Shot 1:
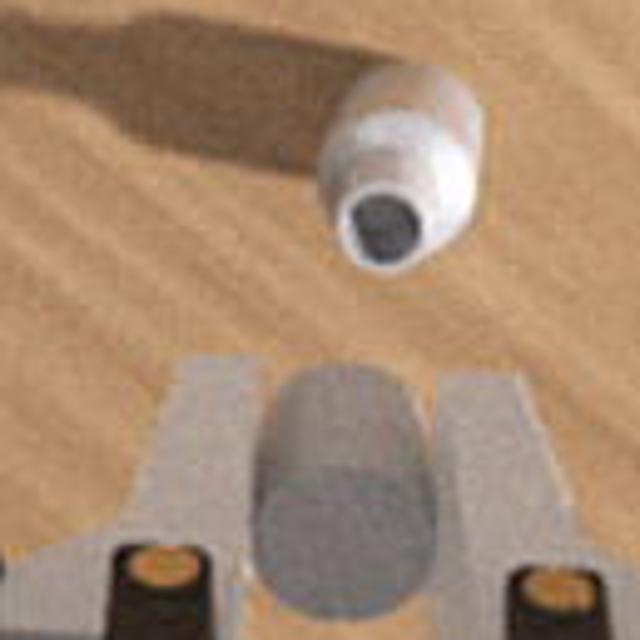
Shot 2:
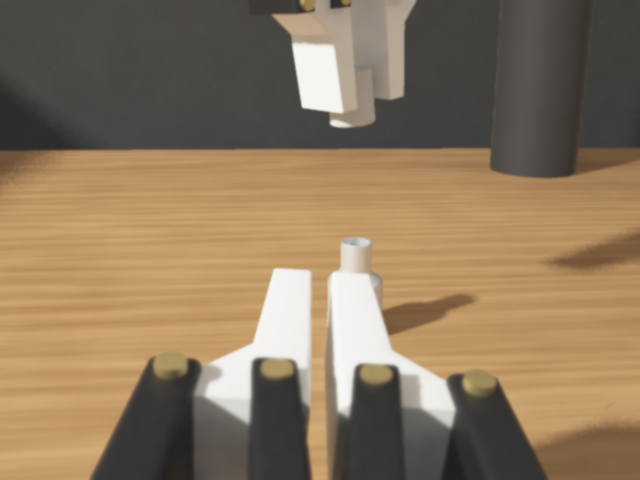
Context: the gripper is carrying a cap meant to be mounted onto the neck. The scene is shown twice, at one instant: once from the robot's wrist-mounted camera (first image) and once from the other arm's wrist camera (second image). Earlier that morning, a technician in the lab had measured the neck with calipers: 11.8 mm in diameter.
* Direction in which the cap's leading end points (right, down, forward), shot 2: [0.09, 0.92, 0.38]
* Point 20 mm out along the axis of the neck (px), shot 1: (364, 297)
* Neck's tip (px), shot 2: (356, 241)
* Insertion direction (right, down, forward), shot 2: [-0.01, 0.95, 0.30]
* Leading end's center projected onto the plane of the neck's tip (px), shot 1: (388, 251)
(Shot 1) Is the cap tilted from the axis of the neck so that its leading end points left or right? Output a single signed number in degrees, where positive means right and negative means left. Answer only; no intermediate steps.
-7.5
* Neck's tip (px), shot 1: (383, 228)
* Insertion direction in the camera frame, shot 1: [0.12, -0.42, 0.90]
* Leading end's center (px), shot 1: (342, 433)
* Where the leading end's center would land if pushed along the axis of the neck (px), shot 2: (349, 240)
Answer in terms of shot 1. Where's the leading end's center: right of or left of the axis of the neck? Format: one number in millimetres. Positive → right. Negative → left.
1
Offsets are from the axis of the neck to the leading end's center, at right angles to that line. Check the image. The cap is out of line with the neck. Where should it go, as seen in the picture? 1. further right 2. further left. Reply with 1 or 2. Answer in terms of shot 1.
2
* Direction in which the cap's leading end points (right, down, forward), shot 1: [-0.01, -0.44, 0.90]
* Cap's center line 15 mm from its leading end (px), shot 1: (343, 521)
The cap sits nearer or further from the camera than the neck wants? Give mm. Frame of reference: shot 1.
Further, 3 mm.
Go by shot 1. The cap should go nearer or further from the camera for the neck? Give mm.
Nearer, 3 mm.
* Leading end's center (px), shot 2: (352, 122)
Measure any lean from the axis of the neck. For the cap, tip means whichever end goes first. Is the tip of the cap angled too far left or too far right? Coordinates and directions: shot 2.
Too far right
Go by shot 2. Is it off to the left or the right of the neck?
left
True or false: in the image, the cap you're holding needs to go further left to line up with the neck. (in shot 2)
False
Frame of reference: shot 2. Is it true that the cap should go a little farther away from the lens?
No
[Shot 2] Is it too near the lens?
No
